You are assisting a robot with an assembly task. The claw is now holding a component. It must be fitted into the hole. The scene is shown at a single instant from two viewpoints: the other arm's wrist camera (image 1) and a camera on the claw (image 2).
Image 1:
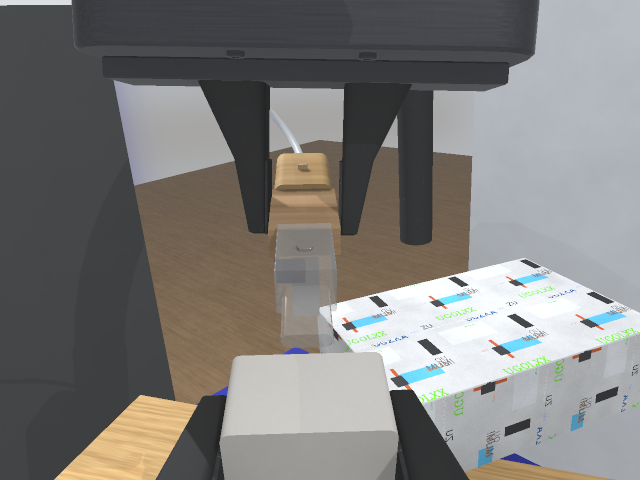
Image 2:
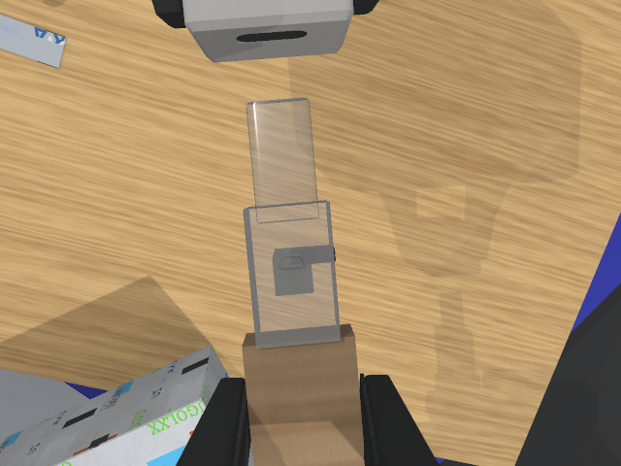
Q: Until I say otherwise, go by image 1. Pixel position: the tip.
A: [307, 341]
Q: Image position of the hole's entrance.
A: [308, 378]
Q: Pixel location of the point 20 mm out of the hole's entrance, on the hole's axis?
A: [306, 317]
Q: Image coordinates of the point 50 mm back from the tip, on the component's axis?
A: [304, 232]
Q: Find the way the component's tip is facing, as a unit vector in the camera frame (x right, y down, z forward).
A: [0.04, 0.48, -0.88]
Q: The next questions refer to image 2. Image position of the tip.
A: [277, 101]
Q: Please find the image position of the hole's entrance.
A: [271, 36]
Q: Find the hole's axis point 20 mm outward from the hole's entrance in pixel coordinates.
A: [281, 148]
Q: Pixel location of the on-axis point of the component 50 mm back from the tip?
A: [301, 366]
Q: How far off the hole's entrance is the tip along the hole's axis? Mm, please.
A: 11.5 mm
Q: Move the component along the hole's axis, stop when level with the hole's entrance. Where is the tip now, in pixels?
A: [271, 36]
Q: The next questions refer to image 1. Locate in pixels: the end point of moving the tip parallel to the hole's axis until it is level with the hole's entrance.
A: [308, 378]
